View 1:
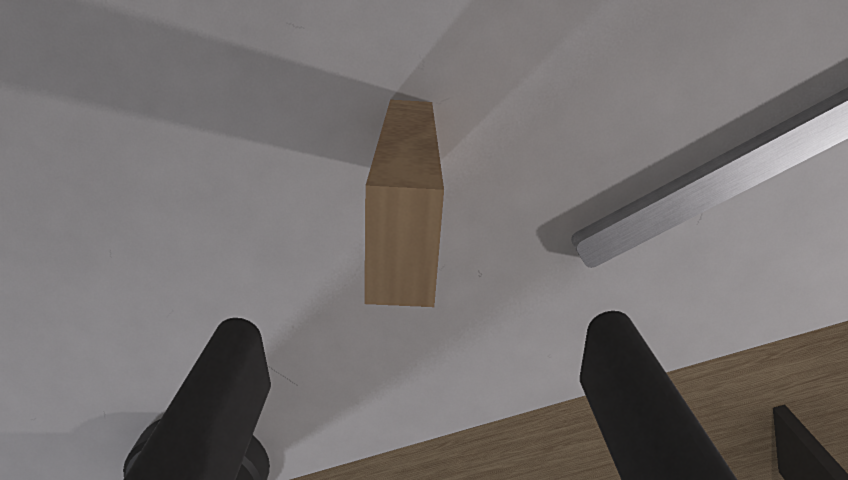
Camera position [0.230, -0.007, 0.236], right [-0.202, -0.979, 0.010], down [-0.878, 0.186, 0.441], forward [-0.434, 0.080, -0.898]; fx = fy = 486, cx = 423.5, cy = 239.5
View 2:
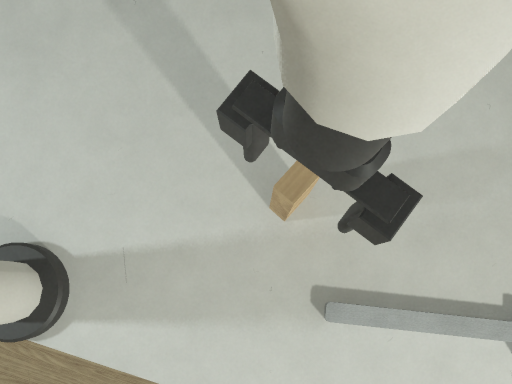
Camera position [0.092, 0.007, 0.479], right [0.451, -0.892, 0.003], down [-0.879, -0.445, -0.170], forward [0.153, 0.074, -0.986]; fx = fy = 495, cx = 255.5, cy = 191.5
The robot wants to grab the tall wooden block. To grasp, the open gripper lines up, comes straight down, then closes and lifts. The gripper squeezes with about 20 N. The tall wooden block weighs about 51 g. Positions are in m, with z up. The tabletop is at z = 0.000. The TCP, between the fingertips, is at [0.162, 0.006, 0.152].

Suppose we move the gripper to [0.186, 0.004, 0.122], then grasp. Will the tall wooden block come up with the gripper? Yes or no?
No

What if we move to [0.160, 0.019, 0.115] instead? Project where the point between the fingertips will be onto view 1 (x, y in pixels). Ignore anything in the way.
[380, 284]

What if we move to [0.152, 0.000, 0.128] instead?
[450, 323]

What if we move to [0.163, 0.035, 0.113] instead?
[325, 284]

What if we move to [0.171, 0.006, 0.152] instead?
[416, 321]
